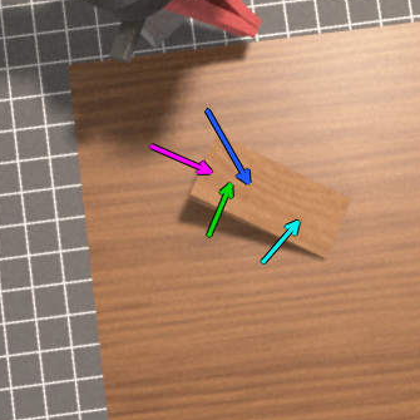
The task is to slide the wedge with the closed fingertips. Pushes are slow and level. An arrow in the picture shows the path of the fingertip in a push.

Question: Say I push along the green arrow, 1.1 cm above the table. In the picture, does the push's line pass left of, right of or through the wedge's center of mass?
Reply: Left of it

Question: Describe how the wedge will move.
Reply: It slides, and turns clockwise by about 25° (seen from above).
